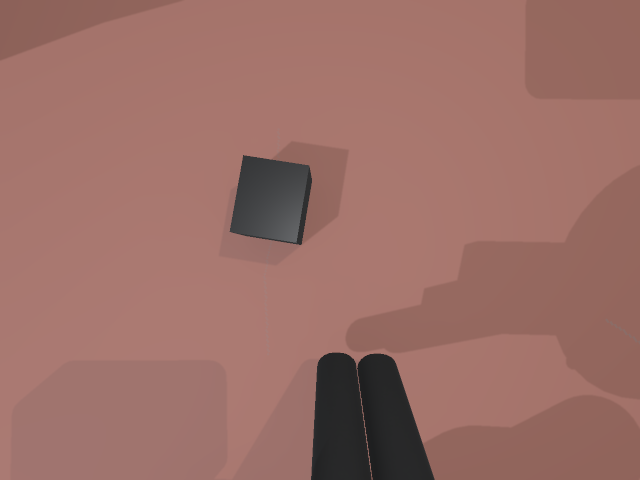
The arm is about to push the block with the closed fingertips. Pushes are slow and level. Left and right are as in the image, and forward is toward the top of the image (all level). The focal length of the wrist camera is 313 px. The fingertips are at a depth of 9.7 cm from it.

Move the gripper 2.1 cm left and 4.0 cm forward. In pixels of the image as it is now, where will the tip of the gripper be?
[291, 236]

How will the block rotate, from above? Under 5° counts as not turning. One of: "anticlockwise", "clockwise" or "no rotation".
no rotation

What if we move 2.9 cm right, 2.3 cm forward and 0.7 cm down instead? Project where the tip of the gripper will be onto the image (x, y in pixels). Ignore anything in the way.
[440, 288]
